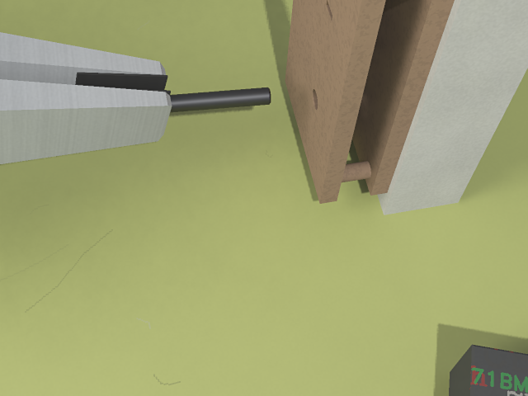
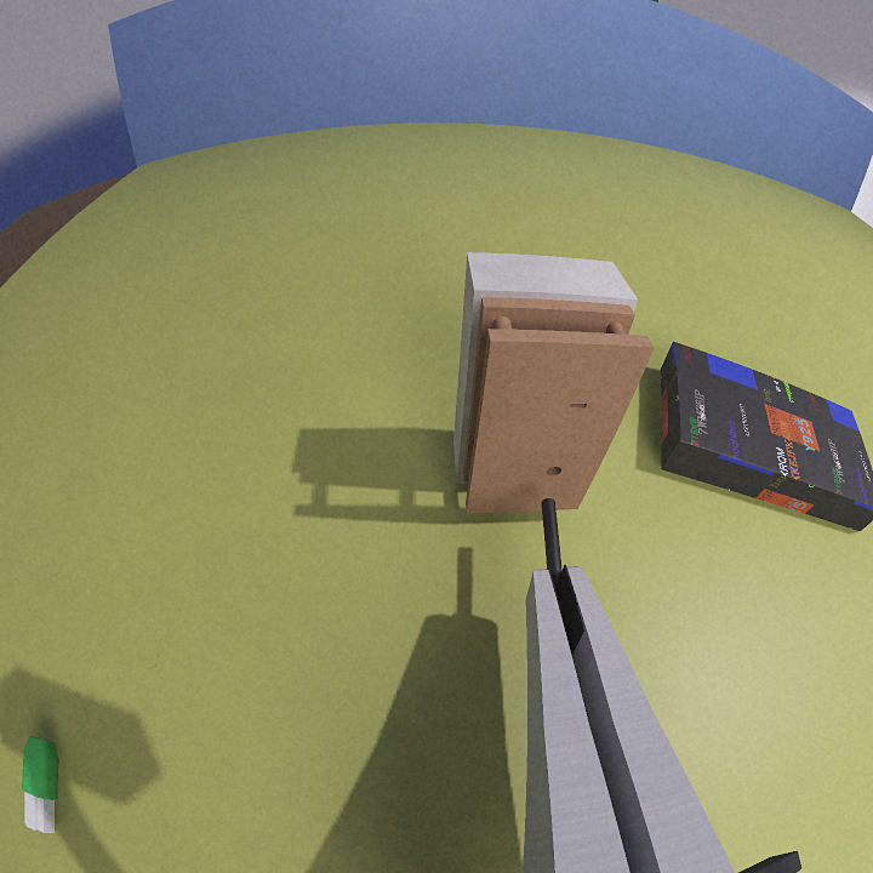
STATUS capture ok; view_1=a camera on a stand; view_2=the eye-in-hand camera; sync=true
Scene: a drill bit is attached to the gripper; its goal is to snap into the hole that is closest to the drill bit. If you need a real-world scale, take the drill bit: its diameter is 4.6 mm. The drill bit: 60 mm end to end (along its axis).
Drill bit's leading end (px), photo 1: [270, 95]
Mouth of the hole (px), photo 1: [315, 99]
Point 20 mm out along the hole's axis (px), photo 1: [241, 110]
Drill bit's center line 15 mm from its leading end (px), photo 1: [214, 100]
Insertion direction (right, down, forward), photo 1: [0.98, -0.16, 0.14]
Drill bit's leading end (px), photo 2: [547, 501]
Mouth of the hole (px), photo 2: [553, 471]
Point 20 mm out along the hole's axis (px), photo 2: [564, 521]
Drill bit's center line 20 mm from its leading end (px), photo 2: [553, 555]
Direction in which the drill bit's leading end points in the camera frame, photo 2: [0.05, -0.77, 0.64]
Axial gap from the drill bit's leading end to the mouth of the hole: 11.3 mm
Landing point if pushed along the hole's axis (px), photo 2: [542, 473]
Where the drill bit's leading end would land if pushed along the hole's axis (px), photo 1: [311, 89]
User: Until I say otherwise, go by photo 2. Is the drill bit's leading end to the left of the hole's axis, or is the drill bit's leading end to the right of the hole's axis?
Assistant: Left
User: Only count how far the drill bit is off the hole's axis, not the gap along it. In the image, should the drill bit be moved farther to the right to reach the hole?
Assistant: Yes
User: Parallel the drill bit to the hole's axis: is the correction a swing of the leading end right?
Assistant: No
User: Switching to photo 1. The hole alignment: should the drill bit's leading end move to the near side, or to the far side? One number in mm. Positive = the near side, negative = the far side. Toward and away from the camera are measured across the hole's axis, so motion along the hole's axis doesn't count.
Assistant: 3.2
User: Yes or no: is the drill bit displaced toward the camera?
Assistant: No
